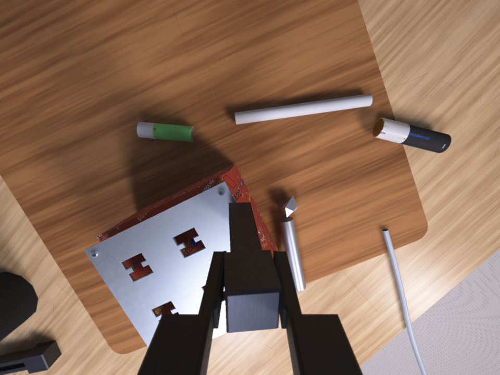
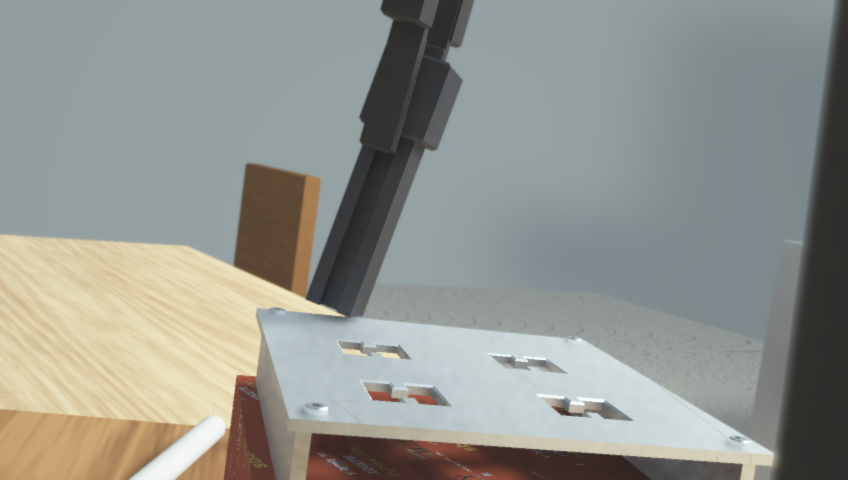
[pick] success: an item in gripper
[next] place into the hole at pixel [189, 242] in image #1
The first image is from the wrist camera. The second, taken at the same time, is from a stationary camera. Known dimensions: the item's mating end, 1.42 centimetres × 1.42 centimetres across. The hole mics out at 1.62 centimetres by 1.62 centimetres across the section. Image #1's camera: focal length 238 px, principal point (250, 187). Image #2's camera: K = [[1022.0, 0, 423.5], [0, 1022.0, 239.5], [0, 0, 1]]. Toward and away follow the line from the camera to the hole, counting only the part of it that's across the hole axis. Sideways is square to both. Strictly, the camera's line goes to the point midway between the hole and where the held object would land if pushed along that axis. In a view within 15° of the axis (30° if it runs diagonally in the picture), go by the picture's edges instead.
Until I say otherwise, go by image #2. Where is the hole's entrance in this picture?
(372, 348)
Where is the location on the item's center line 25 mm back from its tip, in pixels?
(364, 227)
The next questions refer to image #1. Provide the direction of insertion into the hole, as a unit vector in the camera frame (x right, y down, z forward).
[0.00, -0.18, 0.98]
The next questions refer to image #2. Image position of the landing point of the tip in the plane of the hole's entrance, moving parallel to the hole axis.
(333, 315)
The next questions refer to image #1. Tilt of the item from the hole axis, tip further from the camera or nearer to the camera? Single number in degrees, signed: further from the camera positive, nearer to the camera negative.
-8
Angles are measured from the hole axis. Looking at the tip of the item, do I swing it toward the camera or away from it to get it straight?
Away
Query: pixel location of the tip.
(239, 212)
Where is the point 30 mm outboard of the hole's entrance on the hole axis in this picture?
(175, 265)
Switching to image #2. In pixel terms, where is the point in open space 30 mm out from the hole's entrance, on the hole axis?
(388, 232)
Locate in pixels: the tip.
(334, 307)
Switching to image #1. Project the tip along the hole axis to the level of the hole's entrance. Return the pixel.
(239, 211)
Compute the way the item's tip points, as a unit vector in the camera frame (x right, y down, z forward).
[-0.10, -0.37, 0.92]
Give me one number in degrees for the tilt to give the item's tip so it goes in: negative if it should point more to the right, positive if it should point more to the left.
-10°
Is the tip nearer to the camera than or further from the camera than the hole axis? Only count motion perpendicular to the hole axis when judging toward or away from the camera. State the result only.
nearer
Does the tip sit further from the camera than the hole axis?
no
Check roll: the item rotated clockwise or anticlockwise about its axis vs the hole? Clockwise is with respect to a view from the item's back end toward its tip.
clockwise
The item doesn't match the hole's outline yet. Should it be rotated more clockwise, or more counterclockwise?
It should be rotated more counterclockwise.
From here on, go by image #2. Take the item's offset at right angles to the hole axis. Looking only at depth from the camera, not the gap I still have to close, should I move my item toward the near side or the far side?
Toward the near side.
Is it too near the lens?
No
